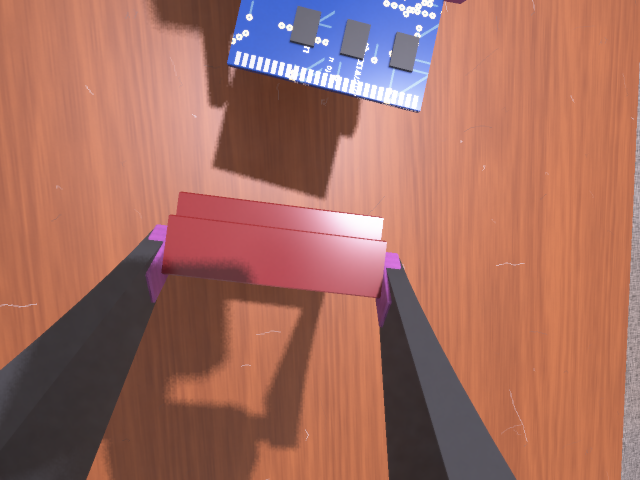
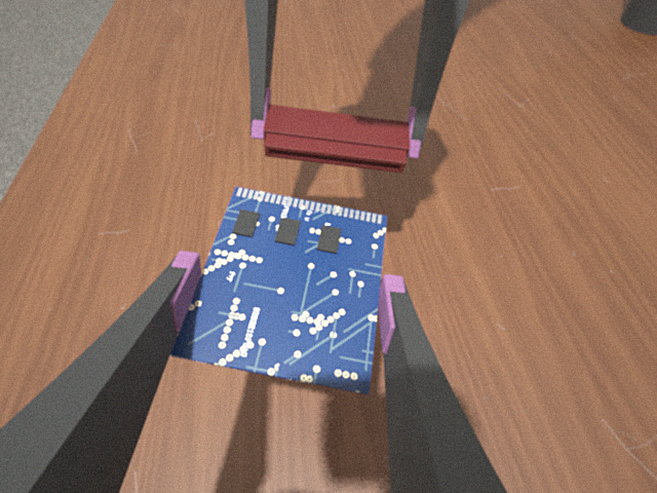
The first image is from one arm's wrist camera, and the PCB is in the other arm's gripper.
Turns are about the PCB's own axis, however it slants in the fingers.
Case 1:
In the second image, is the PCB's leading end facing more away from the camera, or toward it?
away
